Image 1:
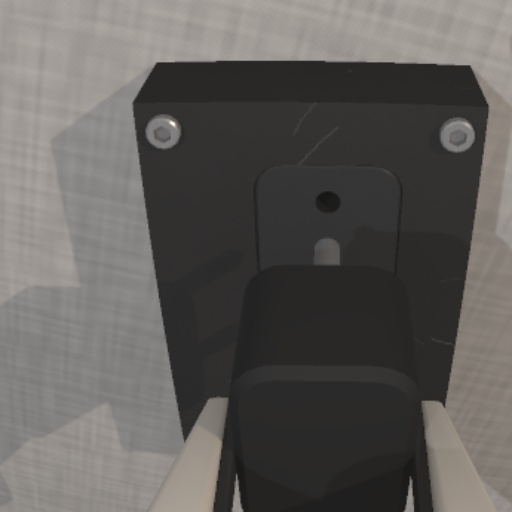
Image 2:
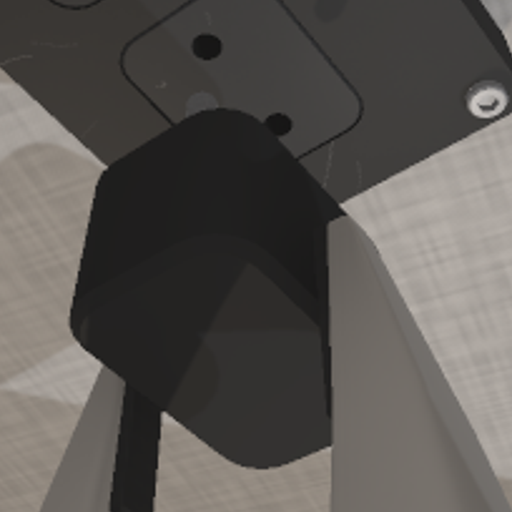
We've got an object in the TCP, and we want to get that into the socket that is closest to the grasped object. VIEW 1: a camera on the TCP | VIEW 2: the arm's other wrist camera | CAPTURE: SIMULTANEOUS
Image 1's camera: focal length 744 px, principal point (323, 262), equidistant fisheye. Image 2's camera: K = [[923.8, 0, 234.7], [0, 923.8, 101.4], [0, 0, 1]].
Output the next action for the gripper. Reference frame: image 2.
It's lined up and straight, so guide it straight in.
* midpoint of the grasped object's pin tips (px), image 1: (326, 289)
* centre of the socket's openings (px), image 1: (327, 243)
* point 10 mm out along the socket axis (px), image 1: (326, 273)
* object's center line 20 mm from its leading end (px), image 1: (325, 366)
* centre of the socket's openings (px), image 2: (243, 87)
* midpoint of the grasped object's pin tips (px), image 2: (242, 144)
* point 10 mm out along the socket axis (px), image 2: (243, 124)
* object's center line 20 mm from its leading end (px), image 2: (241, 240)
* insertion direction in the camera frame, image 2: [0.01, -0.58, 0.81]
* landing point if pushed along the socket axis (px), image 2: (243, 86)
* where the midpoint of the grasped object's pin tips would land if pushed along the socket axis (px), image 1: (327, 243)
